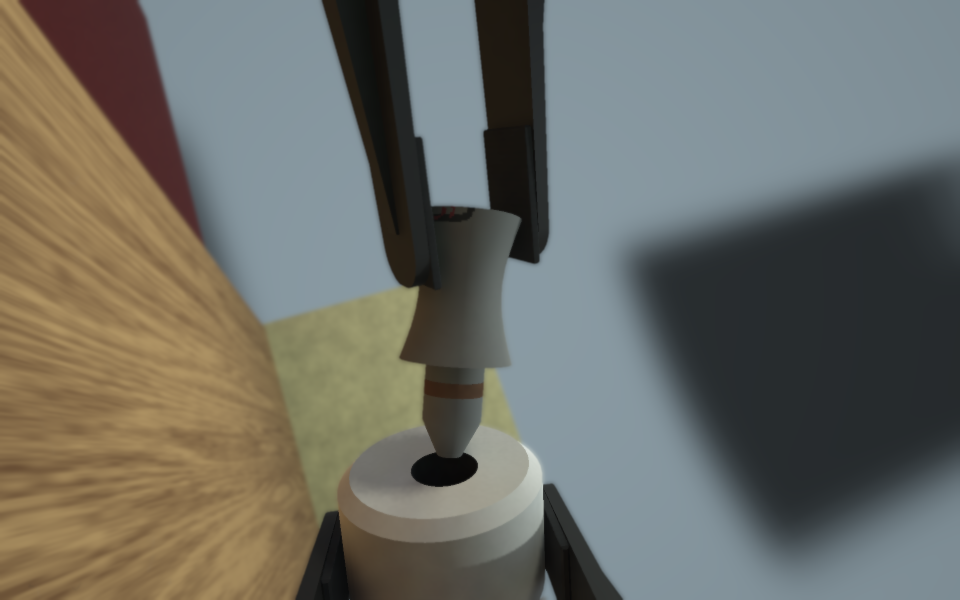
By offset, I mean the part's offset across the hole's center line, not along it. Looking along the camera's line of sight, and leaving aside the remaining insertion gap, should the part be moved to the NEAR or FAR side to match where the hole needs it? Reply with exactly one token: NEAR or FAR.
NEAR
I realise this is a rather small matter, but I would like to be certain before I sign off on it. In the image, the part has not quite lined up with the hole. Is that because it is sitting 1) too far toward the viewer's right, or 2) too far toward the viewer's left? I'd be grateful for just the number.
1
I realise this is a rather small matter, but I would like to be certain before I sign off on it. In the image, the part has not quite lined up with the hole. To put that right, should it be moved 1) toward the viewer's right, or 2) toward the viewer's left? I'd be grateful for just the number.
2
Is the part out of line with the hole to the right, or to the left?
right
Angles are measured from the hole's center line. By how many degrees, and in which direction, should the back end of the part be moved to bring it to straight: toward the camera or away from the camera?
13°, toward the camera
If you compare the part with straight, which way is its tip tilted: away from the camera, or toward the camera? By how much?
Toward the camera, 13 degrees
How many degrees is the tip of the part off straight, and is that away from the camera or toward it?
13°, toward the camera
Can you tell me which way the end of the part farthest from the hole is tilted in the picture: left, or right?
Right
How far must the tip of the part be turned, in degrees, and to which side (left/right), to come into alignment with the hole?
8 degrees, right
